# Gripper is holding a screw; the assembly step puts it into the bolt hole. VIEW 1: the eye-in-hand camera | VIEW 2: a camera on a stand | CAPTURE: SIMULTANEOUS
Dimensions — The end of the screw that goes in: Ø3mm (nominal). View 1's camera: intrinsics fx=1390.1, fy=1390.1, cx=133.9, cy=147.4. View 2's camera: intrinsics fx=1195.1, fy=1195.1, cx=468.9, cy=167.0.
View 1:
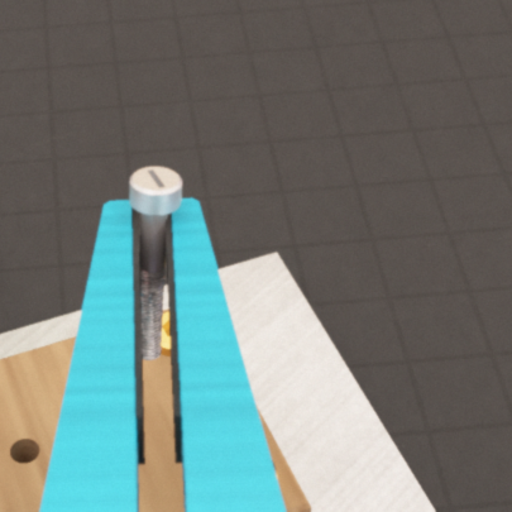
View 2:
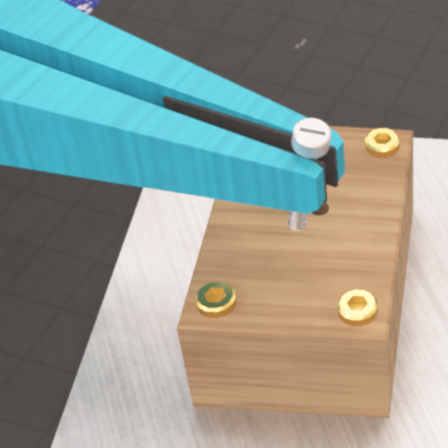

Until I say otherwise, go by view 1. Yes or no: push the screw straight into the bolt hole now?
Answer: No. Swing the screw's top 4.7° left and 12.2° to the near side, pivoting on its tip. Move the screw 15.8 mm left and 3.2 mm to the near side. Then guide it straight in.
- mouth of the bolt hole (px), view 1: x=24, y=450
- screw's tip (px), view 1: x=148, y=353
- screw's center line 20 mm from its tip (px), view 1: x=154, y=209
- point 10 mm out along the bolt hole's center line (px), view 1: x=17, y=400
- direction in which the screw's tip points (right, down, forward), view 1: [-0.03, 0.87, 0.50]
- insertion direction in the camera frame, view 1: [0.03, 0.74, 0.67]
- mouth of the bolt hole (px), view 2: x=319, y=208
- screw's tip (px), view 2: x=296, y=224
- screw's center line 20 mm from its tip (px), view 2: x=309, y=147
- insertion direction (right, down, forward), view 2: [-0.03, 0.73, 0.68]
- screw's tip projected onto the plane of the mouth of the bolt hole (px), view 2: x=301, y=274
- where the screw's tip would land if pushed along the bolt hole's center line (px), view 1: x=151, y=416
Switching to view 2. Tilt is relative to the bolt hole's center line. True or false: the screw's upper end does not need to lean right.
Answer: true
